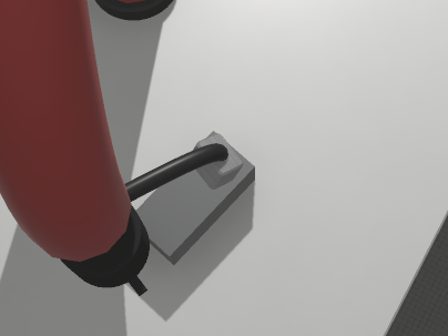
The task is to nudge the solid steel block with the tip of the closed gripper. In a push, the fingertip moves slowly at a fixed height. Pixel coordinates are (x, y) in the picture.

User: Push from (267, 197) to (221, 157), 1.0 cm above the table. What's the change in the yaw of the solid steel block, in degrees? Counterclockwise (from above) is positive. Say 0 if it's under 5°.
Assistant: 39
